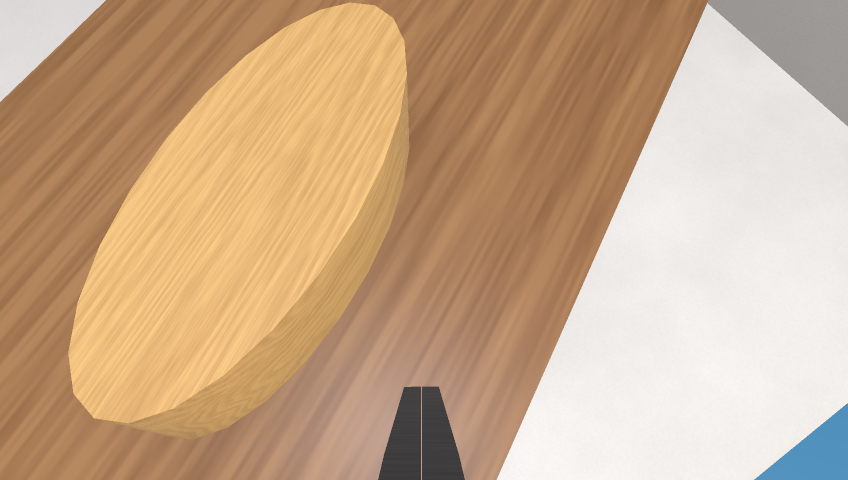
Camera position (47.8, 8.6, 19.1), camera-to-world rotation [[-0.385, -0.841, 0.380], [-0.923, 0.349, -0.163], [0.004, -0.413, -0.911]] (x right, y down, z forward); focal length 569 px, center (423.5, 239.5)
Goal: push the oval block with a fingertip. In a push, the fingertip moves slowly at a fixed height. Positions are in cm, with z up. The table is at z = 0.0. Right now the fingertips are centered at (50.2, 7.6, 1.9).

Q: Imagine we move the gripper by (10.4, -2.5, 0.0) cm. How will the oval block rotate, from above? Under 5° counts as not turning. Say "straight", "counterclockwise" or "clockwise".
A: counterclockwise

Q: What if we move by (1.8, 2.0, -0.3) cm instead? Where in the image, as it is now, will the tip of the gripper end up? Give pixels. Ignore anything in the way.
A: (337, 371)
